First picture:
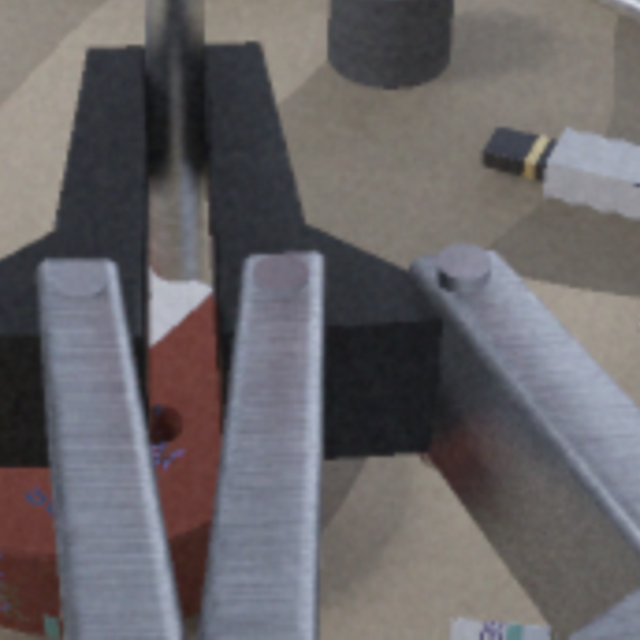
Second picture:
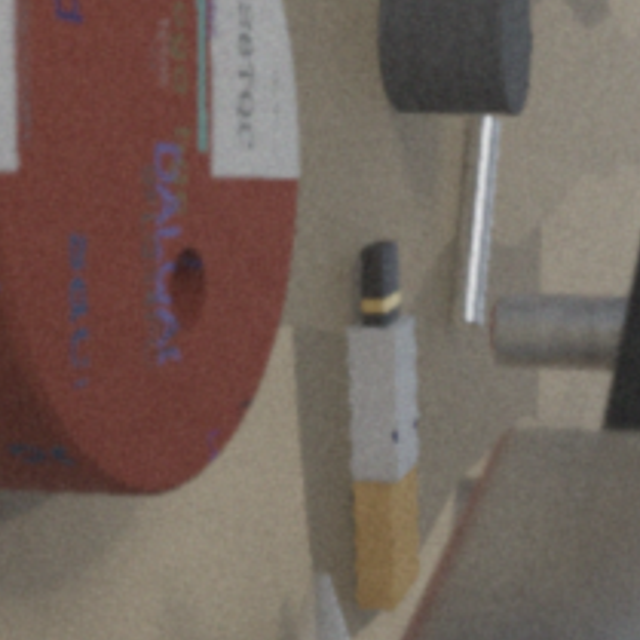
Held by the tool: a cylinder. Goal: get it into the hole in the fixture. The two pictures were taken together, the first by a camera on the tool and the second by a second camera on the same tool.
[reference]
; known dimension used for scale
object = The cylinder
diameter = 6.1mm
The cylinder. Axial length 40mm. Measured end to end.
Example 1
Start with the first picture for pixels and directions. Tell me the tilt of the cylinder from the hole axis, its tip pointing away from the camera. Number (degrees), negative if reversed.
0
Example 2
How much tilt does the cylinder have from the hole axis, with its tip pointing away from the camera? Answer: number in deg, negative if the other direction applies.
0
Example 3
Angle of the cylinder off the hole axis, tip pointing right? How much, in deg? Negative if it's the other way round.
-1
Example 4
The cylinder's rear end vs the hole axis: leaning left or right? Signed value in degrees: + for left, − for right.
-1
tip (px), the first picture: [178, 268]
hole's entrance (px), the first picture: [156, 424]
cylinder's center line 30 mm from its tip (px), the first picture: [175, 41]
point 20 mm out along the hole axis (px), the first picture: [150, 302]
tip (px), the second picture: [497, 329]
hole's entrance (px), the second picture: [188, 288]
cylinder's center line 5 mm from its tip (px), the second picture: [558, 331]
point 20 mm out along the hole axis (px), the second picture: [429, 296]
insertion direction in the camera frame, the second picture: [-0.99, -0.04, 0.10]
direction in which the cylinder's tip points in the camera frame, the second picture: [-1.00, -0.04, 0.09]
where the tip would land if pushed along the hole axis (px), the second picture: [199, 318]
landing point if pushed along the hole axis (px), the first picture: [183, 423]
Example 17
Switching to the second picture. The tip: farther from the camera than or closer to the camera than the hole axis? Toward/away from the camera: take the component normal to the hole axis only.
farther
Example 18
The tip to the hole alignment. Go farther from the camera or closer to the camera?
closer
